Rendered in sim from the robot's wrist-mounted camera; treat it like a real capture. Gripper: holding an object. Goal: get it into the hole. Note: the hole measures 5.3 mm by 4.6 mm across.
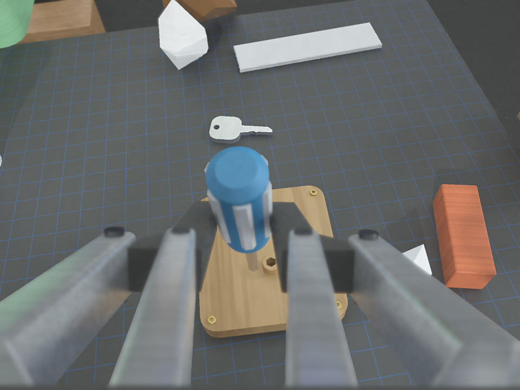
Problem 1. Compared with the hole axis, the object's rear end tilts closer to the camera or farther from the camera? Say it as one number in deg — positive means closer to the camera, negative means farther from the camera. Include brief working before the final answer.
Tip at (253, 266)
50 mm back along its center line: (247, 231)
If it were straight, that would be at (246, 209)
The difference has a component of 20.6 px closer to the camera
At about 2.31 px/mm, that's 20.6 / 2.31 = 8.9 mm
Its rear end leans asin(8.9 / 50) = 10° that way, so its tip points farther from the camera
=> 10

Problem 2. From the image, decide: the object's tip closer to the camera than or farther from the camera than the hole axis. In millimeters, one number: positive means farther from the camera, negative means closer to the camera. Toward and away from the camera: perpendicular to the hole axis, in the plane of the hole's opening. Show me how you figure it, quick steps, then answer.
Tip at (253, 266), hole at (271, 261)
Gap along the axis ≈ 8.5 mm
Pushed straight in, it lands at (254, 274)
Its miss has a component of 11.1 px closer to the camera
Scale that way ≈ 1.89 px/mm
Offset = 11.1 / 1.89 = 5.9 mm
=> -5.9
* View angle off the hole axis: 26°
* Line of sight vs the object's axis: 15°
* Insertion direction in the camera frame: [0.04, 0.56, 0.83]
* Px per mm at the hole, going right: 2.0
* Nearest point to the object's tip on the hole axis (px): (270, 254)
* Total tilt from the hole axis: 10°
